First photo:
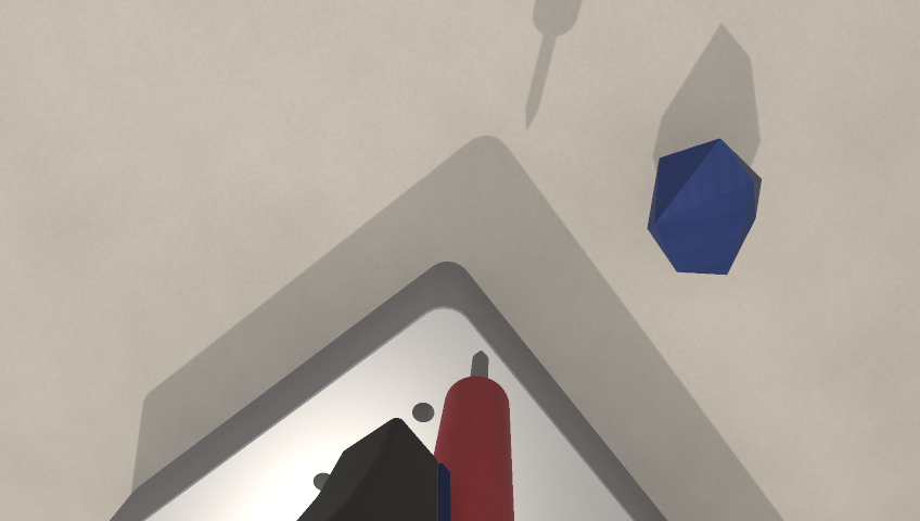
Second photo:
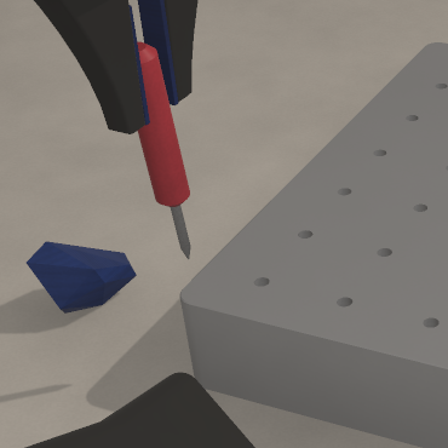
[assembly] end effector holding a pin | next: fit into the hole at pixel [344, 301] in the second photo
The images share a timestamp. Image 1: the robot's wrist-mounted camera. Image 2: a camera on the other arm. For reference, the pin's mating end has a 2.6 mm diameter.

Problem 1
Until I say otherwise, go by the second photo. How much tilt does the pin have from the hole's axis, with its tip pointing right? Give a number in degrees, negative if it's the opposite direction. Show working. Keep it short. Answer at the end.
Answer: Tip at (188, 258)
50 mm back along its center line: (147, 92)
If it were straight, that would be at (158, 82)
The difference has a component of 11.3 px left
At about 4.47 px/mm, that's 11.3 / 4.47 = 2.5 mm
Its tail end leans asin(2.5 / 50) = 3° that way, so its tip points right
Answer: +3
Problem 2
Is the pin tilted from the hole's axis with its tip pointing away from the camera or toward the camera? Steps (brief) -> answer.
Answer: Tip at (188, 258)
50 mm back along its center line: (147, 92)
If it were straight, that would be at (158, 82)
The difference has a component of 8.2 px toward the camera
At about 1.95 px/mm, that's 8.2 / 1.95 = 4.2 mm
Its tail end leans asin(4.2 / 50) = 5° that way, so its tip points away from the camera
Answer: Away
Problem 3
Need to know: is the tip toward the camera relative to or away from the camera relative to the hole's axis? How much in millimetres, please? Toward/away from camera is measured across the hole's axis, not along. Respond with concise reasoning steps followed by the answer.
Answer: The second photo: tip at (188, 258), hole at (344, 301)
The first photo: tip at (481, 351), hole at (323, 482)
Let g be the gap along the axis, d the offset away from the second photo's camera, and s the offset to the right in the second photo
s ≈ -37.4 mm
In the second photo it looks 14.3 mm out along the axis: 0.8 g + 0.59 d + 0.04 s = 14.3
In the first photo it looks 17.2 mm across the axis (right is positive): 1.0 d + 0.02 s = 17.2
Solving: g = 6.5 mm, d = 17.9 mm
Answer: Away, 17.9 mm
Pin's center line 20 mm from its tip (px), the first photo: (476, 404)
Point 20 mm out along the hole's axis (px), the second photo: (339, 236)
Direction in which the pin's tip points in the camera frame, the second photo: [0.01, 0.75, 0.66]
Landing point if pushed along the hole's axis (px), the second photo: (192, 279)
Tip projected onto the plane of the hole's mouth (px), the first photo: (479, 335)
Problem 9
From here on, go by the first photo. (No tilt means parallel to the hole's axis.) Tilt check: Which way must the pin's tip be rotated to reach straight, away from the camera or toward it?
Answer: The tip must be rotated 4° toward the camera.
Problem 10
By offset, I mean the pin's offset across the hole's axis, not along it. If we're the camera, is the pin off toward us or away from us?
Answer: toward us
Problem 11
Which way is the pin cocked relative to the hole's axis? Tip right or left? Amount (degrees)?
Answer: Right, 4°
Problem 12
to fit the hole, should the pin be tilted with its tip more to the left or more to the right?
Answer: left
